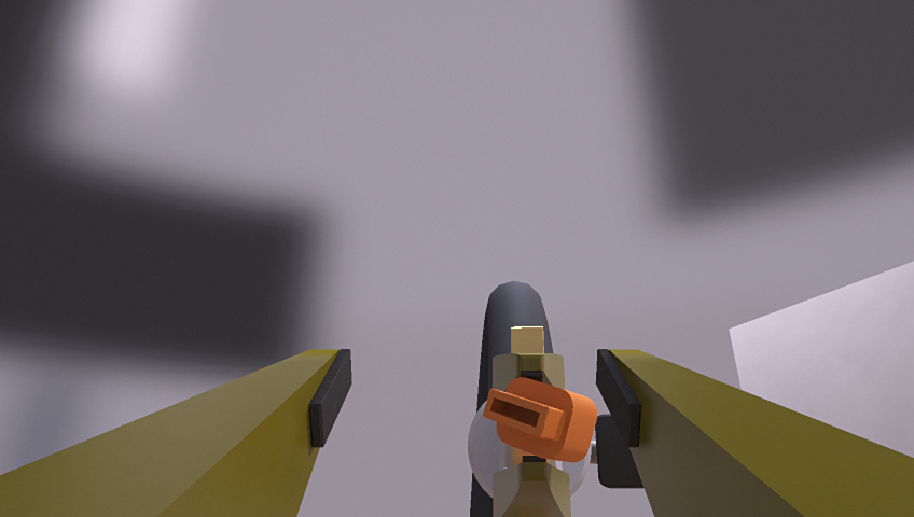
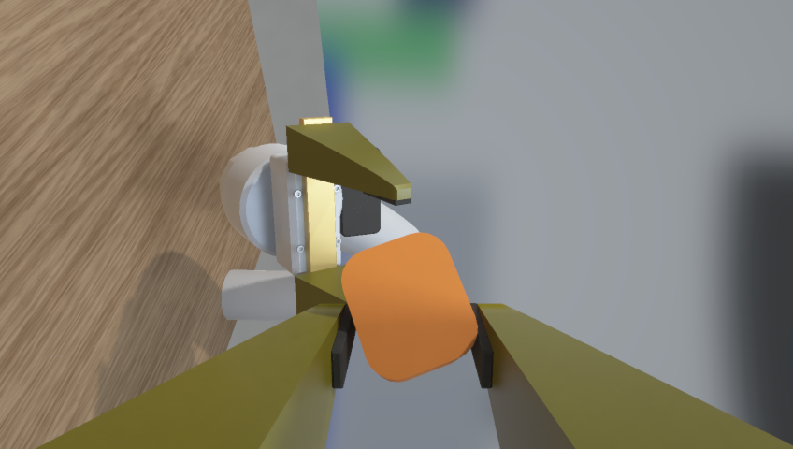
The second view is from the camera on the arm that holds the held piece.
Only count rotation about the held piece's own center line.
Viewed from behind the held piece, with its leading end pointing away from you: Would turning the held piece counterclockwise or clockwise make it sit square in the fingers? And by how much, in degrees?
20.3 degrees clockwise

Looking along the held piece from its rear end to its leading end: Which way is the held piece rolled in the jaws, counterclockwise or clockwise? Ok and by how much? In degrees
20.3 degrees counterclockwise

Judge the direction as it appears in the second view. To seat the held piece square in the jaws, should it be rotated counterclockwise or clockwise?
Clockwise

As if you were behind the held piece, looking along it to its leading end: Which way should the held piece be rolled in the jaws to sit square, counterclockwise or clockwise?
Clockwise
